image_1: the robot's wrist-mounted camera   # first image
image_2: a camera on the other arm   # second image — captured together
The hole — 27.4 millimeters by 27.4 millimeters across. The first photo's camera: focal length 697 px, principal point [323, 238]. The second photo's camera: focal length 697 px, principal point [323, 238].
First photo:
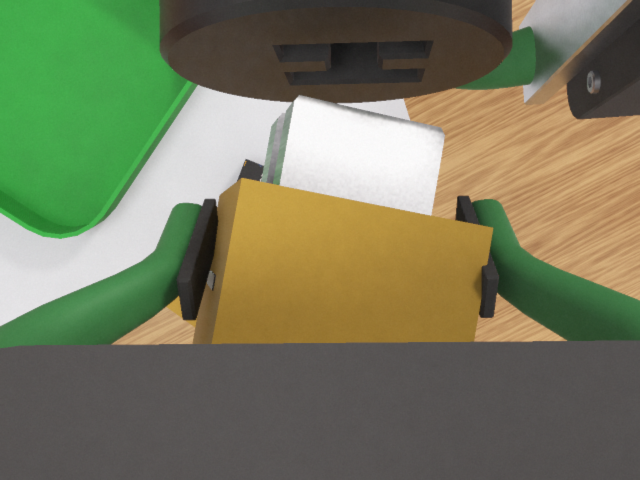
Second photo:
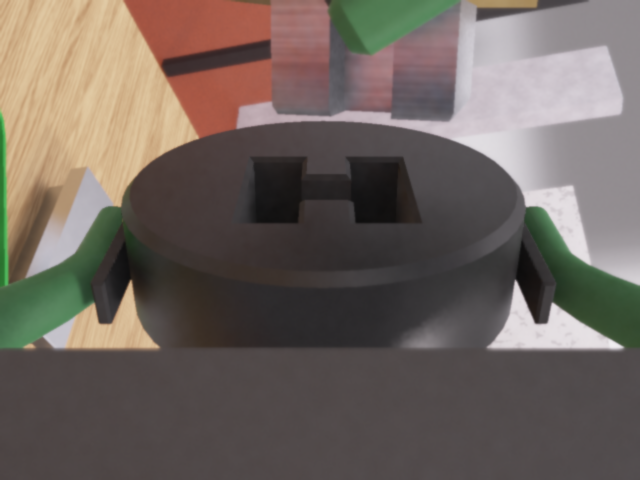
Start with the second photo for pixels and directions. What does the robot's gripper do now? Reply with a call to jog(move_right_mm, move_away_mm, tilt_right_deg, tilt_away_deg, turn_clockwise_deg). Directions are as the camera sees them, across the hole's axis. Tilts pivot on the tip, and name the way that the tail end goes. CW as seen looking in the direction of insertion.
jog(-8.4, -0.6, 0, -11, -16)
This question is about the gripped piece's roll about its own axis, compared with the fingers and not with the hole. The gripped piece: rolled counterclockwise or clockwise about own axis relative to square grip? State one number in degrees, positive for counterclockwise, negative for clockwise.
-14
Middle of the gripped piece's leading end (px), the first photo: [352, 123]
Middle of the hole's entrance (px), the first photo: [353, 65]
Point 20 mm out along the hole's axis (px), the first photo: [355, 164]
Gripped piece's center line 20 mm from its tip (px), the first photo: [334, 227]
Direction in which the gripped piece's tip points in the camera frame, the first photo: [0.17, -0.98, 0.03]
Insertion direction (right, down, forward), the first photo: [-0.01, -1.00, 0.03]
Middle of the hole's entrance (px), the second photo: [326, 186]
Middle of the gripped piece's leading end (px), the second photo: [378, 109]
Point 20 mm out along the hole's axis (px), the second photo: [326, 69]
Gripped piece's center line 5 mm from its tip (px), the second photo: [379, 78]
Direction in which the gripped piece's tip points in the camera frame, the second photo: [-0.01, 0.96, 0.28]
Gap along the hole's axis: 13.4 mm
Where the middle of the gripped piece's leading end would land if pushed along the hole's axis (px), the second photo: [375, 185]
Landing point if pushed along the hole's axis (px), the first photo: [351, 52]
